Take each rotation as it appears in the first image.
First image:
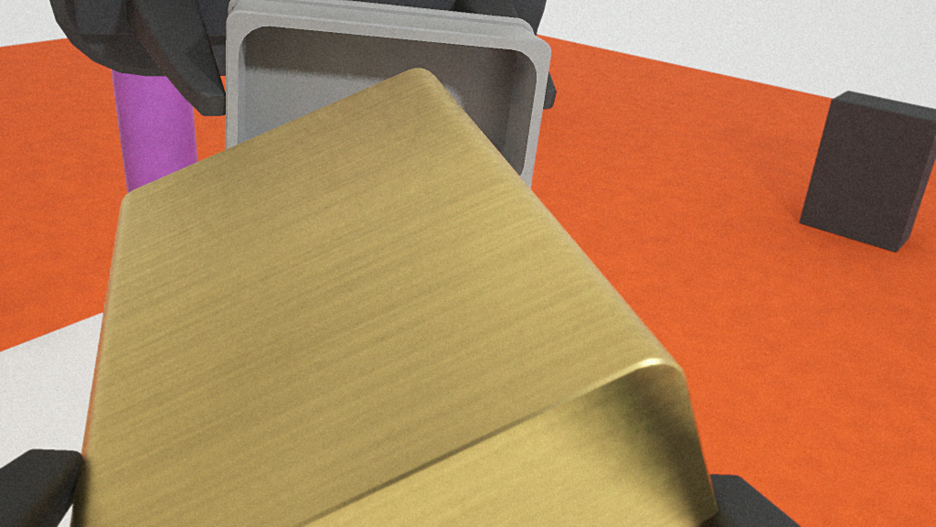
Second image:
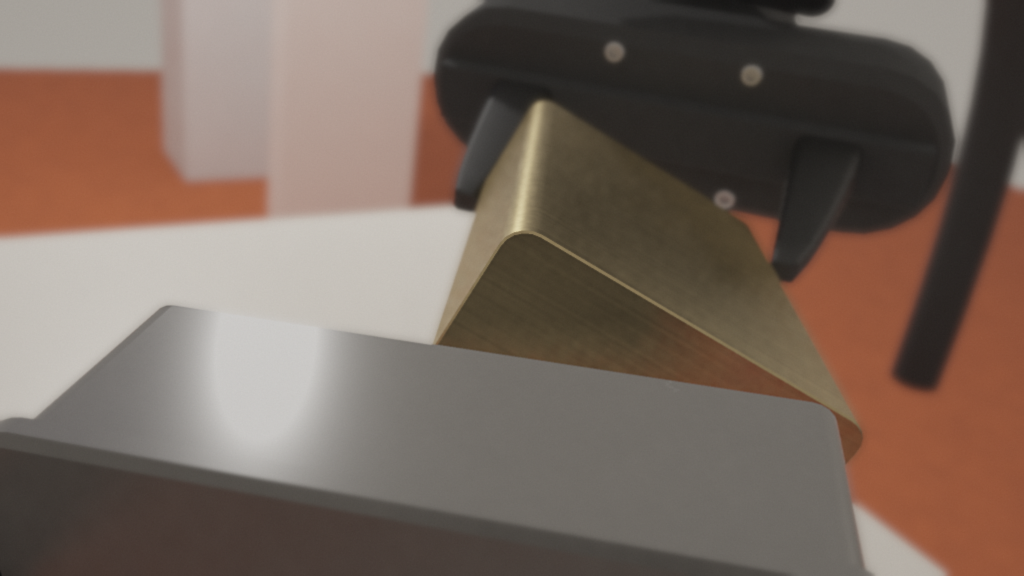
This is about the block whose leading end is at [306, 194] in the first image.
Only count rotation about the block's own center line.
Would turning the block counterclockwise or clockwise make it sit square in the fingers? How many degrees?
Clockwise, 24 deg
